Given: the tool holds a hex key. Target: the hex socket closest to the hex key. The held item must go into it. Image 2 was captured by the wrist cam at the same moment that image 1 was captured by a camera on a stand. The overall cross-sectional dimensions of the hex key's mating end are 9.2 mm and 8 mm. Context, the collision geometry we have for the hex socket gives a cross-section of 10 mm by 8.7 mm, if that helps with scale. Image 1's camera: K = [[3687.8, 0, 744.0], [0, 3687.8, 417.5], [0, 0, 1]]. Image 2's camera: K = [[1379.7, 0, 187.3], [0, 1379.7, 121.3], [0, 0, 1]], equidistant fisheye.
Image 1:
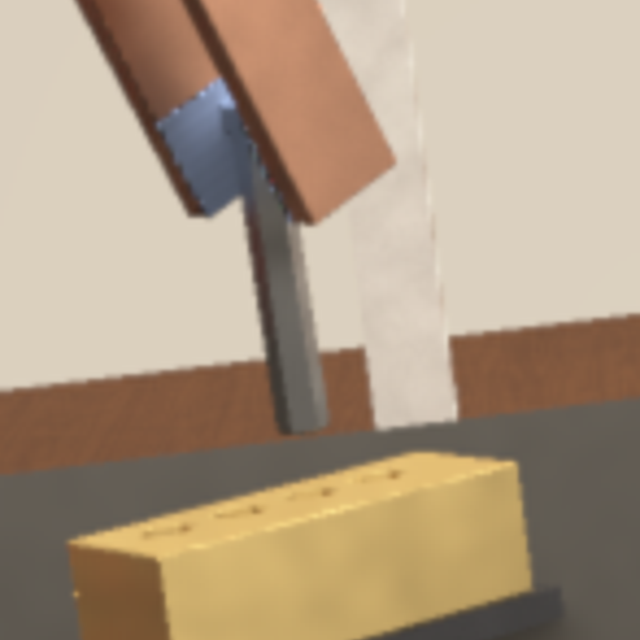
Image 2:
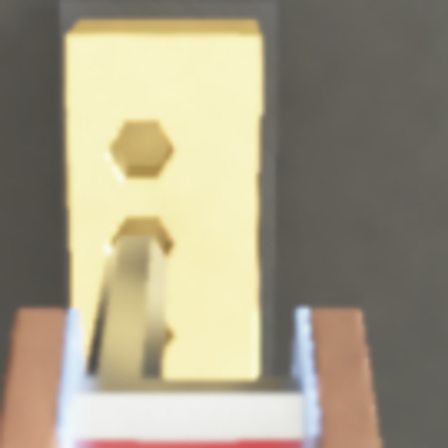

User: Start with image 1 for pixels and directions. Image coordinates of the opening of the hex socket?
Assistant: (308, 493)
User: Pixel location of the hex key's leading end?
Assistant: (303, 430)
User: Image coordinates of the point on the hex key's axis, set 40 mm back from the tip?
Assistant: (268, 203)
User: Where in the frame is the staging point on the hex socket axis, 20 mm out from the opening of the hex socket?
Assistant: (293, 380)
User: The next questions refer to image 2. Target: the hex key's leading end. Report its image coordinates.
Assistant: (136, 260)
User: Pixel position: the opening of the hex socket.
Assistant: (140, 246)
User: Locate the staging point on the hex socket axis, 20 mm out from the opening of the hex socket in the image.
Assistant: (133, 284)
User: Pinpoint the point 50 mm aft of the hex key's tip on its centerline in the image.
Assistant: (120, 400)
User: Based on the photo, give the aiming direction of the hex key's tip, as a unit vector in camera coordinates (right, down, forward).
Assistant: [0.00, -0.21, 0.98]
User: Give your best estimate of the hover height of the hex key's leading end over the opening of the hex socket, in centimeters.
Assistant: 1.10 cm
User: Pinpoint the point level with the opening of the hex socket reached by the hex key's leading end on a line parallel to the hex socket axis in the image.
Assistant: (140, 241)
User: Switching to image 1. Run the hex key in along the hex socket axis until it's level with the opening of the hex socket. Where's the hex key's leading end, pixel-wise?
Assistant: (312, 492)
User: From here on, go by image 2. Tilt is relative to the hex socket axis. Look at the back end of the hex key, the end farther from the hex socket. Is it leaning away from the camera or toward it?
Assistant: Away
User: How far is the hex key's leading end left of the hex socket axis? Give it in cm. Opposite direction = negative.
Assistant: 0.02
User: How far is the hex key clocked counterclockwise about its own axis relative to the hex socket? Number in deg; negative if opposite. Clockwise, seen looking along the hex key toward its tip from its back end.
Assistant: 0
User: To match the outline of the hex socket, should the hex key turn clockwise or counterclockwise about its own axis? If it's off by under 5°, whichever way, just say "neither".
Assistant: neither
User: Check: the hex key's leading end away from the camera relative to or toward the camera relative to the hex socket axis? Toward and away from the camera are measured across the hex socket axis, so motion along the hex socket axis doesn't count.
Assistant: toward
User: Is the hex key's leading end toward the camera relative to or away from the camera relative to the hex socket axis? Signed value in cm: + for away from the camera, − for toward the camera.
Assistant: -0.08
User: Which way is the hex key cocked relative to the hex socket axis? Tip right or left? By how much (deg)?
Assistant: left, 1°
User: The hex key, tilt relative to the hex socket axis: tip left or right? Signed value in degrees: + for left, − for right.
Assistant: 1
